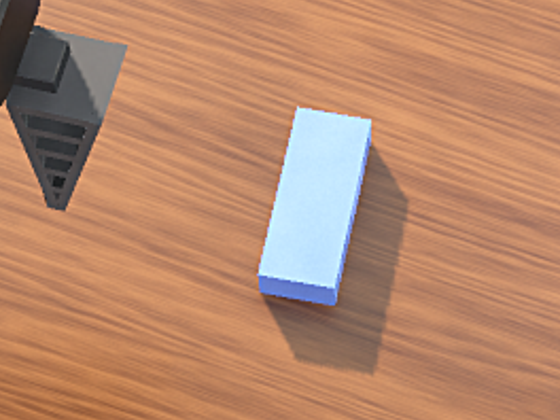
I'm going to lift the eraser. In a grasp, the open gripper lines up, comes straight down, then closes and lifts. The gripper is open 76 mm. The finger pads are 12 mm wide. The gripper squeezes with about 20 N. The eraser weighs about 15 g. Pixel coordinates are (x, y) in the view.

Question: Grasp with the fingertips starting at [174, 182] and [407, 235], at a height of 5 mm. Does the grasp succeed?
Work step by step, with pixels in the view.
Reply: Way in: clear.
The fingers overlap it by 8 mm from their tips.
Width at the pads: 24 mm
Once gripped, the pads press on it head-on.
Weight: about 15 g
Center of mass: [315, 205], 3 mm horizontally from the middle of where it's gripped
The pads can hold that.
Answer: Yes
